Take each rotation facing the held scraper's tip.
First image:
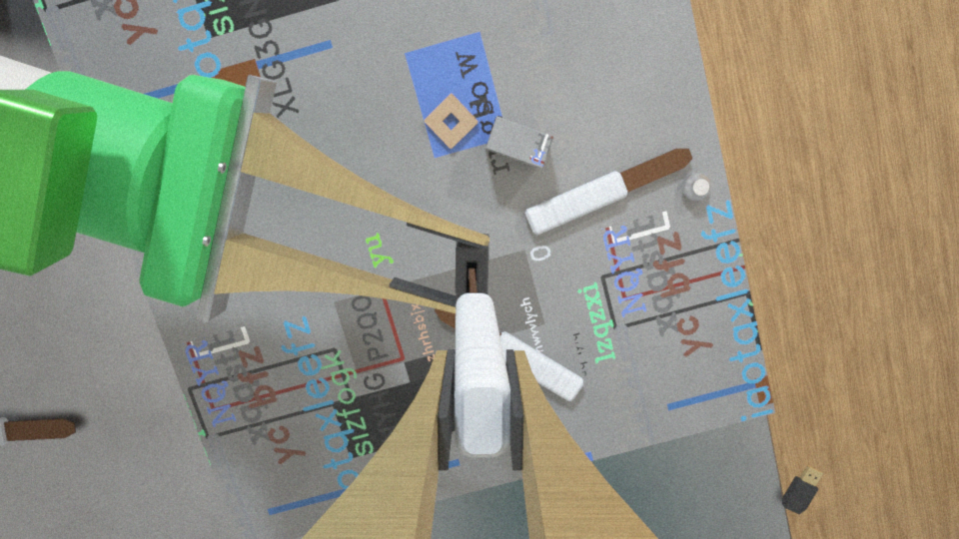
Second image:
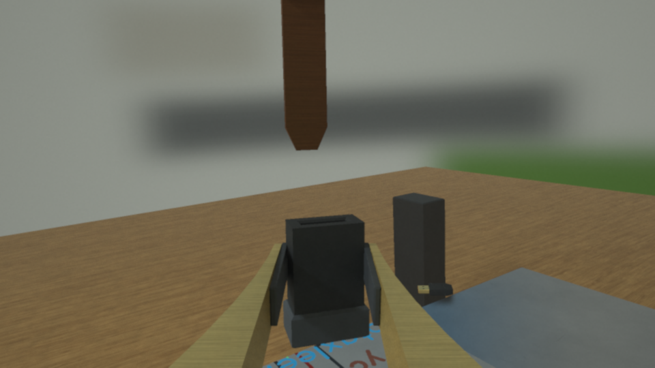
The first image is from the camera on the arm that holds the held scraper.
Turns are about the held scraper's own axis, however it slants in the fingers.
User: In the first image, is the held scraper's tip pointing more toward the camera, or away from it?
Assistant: Away
